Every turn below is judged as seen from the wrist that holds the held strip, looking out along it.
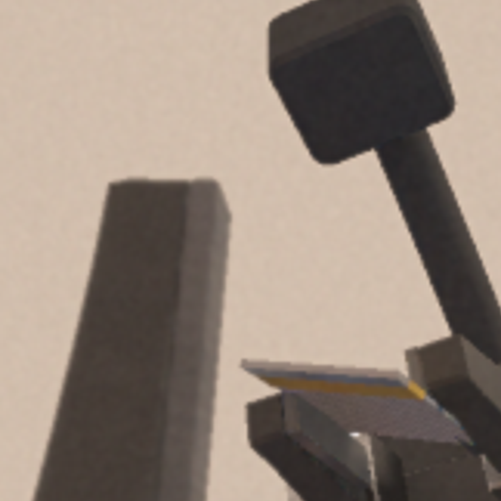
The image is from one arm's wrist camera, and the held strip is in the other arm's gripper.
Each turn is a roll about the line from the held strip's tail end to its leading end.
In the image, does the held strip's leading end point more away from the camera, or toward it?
toward
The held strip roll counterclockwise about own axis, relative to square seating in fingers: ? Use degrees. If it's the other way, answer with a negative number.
+22.4
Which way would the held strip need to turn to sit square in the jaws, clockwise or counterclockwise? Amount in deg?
clockwise, 22.4°
